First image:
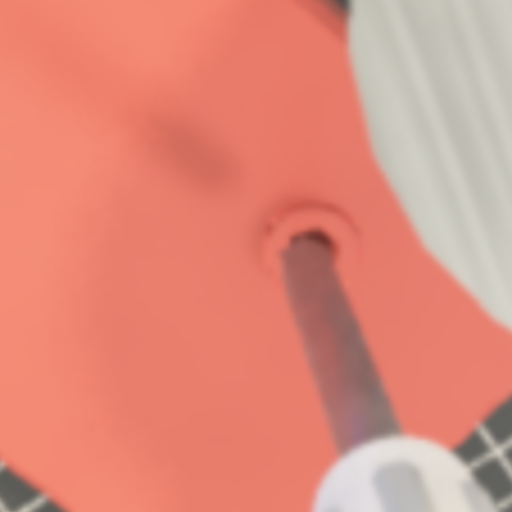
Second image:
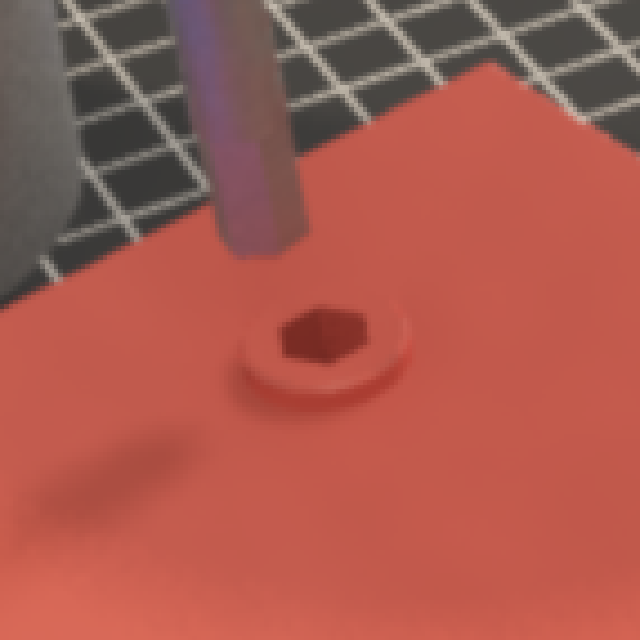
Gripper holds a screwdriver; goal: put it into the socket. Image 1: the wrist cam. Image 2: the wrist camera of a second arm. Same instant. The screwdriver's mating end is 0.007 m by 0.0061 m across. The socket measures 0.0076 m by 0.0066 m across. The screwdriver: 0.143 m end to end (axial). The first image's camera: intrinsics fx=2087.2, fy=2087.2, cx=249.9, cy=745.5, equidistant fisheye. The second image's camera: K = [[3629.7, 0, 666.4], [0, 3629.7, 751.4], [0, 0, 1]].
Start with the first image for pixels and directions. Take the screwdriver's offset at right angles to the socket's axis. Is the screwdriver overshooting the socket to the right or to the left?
left
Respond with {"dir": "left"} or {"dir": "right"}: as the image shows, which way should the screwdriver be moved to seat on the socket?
{"dir": "right"}
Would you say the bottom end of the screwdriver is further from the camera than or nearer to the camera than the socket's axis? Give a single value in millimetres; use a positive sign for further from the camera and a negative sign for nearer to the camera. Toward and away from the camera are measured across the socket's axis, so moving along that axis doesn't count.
-2.9
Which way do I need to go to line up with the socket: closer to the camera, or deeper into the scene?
Deeper into the scene.
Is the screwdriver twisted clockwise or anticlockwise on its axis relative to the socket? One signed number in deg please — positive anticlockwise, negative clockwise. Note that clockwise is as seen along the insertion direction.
15
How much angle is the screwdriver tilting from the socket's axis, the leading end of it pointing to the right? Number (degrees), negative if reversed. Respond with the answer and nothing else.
-4
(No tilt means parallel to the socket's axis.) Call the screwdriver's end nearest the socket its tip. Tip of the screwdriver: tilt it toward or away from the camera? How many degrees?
Toward, 3°
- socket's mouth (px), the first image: [312, 253]
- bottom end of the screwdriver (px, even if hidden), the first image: [304, 261]
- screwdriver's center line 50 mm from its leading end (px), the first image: [358, 409]
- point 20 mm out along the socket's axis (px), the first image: [320, 311]
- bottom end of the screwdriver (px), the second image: [265, 238]
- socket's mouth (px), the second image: [323, 335]
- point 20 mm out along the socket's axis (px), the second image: [287, 113]
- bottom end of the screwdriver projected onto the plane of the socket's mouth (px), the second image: [284, 346]
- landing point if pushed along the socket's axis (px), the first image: [300, 234]
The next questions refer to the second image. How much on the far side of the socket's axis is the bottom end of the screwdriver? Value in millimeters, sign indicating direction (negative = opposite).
-0.7
